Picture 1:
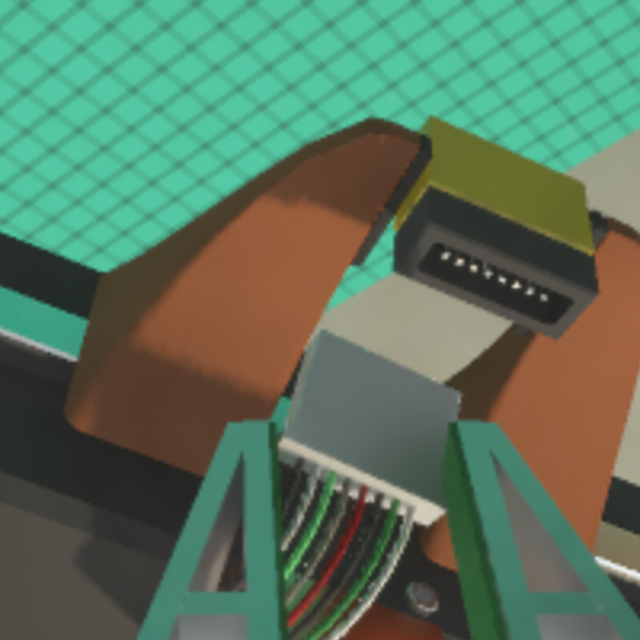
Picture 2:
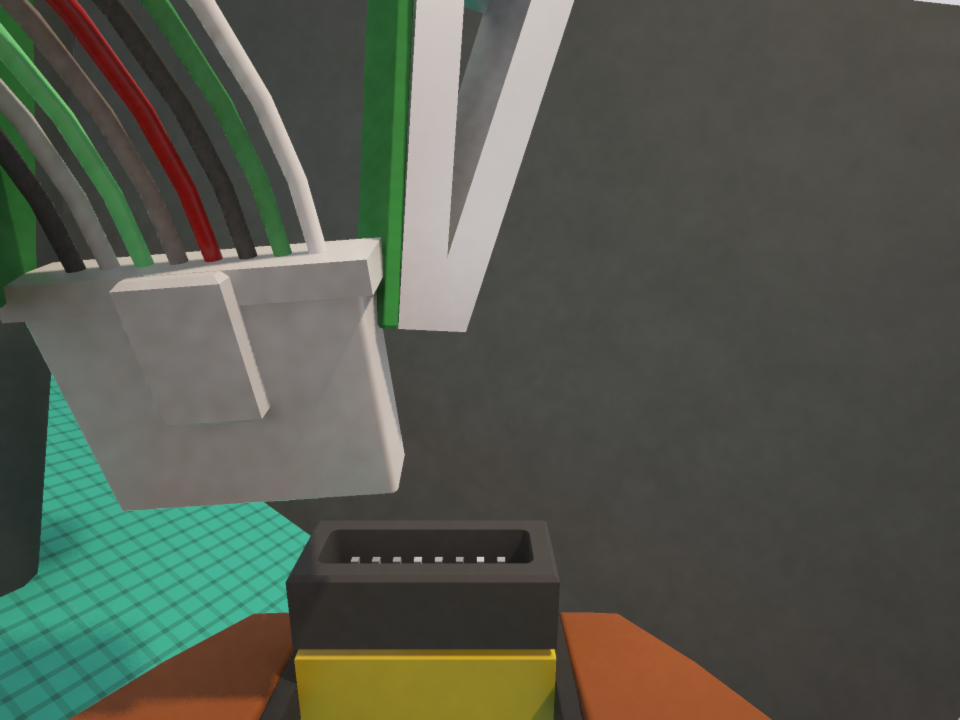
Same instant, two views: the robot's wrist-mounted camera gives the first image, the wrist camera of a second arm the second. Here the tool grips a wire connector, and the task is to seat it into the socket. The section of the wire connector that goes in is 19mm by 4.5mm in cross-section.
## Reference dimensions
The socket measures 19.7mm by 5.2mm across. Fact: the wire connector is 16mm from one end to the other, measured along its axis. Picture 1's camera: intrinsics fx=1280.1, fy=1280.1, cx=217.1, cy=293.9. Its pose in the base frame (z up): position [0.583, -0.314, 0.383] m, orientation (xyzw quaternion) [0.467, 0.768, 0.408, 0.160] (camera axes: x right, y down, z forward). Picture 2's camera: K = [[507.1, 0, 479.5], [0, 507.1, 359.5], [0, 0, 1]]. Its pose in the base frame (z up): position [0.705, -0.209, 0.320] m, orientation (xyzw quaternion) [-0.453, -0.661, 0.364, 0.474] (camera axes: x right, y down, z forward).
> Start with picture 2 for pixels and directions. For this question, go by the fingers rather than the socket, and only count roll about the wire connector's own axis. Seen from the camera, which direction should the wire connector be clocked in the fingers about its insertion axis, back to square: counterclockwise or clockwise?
counterclockwise

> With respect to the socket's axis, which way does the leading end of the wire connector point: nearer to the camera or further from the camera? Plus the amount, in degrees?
further, 10°

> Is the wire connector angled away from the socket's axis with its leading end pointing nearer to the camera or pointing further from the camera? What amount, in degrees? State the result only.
further, 10°

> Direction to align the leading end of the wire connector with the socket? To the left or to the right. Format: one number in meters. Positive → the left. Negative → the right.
-0.0121

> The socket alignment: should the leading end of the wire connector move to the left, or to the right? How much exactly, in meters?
right, 0.0121 m

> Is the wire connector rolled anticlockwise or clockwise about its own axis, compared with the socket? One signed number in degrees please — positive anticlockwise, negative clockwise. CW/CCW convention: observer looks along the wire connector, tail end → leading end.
0

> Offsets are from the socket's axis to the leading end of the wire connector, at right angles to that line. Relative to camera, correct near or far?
Far
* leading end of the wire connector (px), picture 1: [384, 368]
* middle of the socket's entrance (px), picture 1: [495, 285]
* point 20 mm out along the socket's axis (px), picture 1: [501, 403]
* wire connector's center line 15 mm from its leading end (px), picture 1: [359, 473]
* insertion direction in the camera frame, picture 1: [0.13, -0.67, 0.73]
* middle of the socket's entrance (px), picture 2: [427, 545]
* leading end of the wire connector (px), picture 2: [270, 483]
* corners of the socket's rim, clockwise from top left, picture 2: [331, 529], [529, 529], [534, 563], [315, 563]
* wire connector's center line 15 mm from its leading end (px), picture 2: [203, 282]
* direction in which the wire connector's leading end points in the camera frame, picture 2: [0.07, 0.89, 0.45]
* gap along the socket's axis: 0.0116 m
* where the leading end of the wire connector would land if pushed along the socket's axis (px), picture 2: [286, 618]
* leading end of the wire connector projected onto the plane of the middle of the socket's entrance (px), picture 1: [387, 303]
